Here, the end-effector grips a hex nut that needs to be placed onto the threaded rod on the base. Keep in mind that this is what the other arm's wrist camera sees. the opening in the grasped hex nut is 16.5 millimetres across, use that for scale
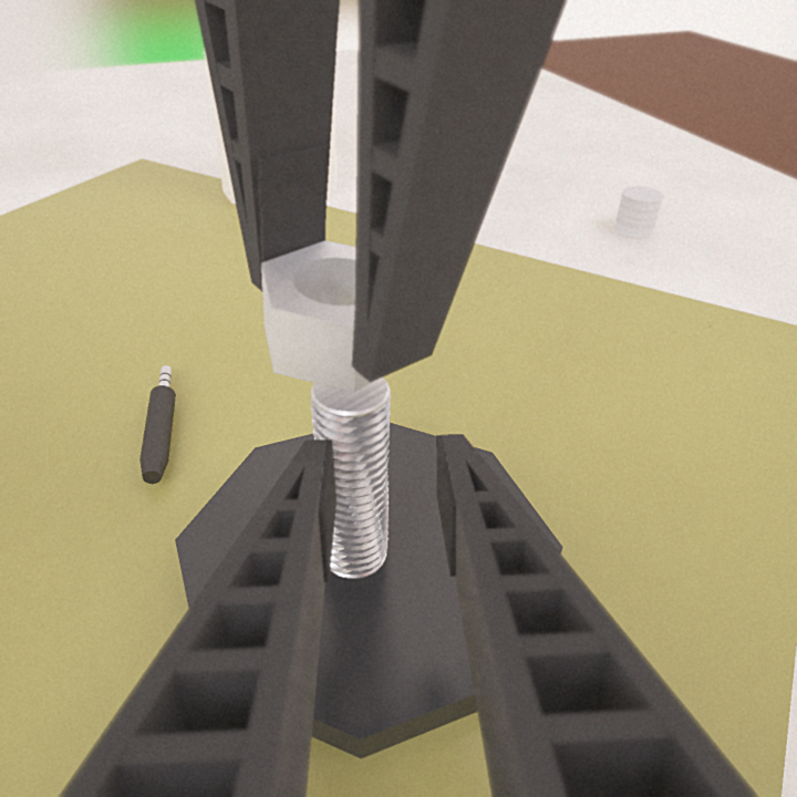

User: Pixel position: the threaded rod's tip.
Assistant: [350, 388]
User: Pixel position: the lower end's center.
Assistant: [337, 343]
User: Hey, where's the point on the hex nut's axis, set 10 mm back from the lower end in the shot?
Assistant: [339, 298]
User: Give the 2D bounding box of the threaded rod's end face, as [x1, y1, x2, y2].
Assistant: [313, 366, 387, 412]
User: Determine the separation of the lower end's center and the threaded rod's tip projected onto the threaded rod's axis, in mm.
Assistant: 9.9 mm
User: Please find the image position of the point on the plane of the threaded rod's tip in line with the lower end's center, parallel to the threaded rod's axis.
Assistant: [339, 385]
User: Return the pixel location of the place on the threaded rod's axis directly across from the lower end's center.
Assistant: [349, 346]
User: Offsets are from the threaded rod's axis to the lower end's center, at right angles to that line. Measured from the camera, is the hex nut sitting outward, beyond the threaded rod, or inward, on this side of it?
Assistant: Outward
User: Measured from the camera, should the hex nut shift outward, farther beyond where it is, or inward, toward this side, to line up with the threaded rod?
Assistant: Inward
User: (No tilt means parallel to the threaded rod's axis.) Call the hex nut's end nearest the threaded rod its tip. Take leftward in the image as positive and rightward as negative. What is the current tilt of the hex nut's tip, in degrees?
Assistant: 3.6°
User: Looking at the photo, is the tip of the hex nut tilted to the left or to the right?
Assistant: To the left.
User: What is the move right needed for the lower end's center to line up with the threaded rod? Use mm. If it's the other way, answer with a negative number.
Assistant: 2.2
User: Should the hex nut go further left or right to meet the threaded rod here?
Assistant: right
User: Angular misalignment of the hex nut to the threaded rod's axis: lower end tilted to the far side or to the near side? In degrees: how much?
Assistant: far side, 1.6 degrees
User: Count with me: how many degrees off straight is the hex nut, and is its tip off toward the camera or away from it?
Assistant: 1.6 degrees, away from the camera.
